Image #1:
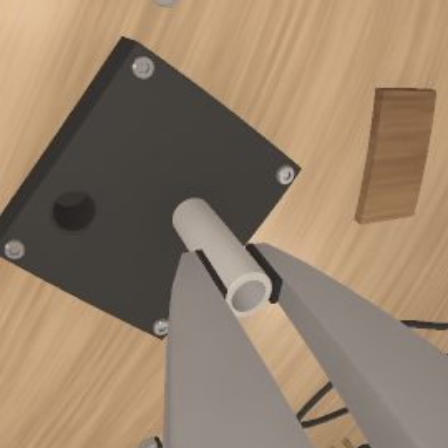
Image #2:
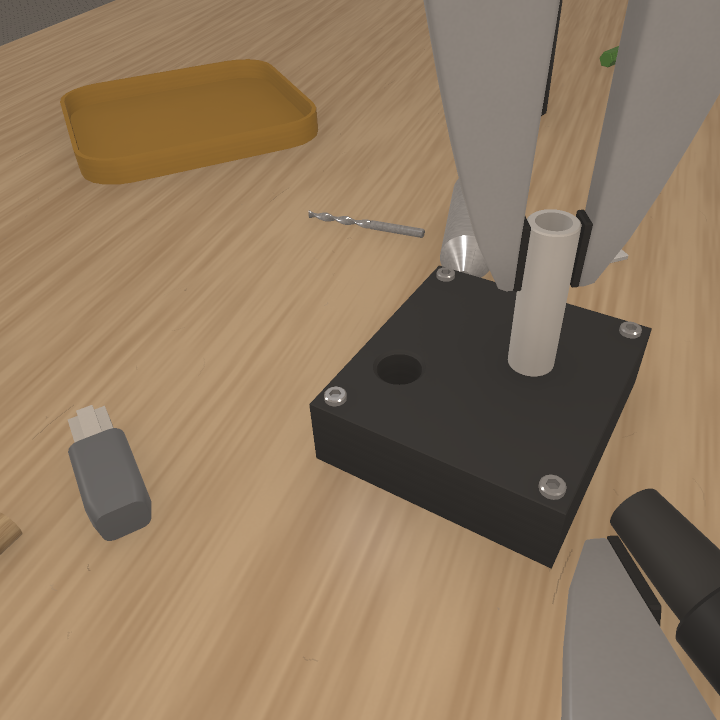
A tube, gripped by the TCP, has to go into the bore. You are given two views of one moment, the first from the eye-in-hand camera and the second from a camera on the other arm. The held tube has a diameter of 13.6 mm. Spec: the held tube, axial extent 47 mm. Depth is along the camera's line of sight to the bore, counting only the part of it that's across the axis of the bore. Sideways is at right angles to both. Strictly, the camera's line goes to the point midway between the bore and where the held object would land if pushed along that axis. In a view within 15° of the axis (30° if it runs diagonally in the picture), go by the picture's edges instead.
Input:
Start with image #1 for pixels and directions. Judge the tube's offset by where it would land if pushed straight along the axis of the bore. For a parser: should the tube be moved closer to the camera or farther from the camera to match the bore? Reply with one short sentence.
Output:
It should be moved closer to the camera.
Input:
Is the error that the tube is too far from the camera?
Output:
Yes
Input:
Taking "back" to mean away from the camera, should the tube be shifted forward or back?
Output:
forward
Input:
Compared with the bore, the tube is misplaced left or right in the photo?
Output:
Right
